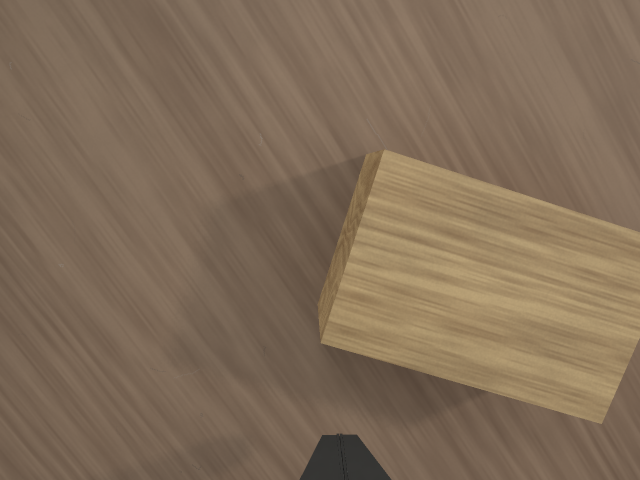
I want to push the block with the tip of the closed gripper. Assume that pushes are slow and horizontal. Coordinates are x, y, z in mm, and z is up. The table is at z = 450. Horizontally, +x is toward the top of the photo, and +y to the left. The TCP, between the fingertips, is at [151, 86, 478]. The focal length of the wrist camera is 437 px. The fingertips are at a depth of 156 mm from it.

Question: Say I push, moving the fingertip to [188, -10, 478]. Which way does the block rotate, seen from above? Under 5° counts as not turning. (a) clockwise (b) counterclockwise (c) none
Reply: b
